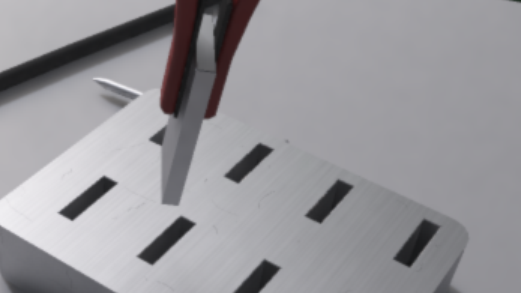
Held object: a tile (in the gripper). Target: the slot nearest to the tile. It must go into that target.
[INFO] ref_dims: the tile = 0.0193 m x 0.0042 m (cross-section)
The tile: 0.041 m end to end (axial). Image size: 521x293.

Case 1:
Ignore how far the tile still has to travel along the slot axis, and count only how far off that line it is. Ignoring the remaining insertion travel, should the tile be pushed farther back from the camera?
Yes.

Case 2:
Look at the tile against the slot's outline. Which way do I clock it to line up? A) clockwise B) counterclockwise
A

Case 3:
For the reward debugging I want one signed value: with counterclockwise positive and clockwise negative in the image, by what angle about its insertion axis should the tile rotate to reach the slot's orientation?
-36°

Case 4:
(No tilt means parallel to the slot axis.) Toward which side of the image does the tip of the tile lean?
Left

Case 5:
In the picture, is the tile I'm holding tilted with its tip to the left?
Yes

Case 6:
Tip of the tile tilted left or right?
Left

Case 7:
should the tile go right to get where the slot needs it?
yes

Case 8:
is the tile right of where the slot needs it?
no

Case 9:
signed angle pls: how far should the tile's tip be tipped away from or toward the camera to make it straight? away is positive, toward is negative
-5°

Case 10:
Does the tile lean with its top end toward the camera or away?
toward

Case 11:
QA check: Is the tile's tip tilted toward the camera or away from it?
The tip is tilted 5° away from the camera.
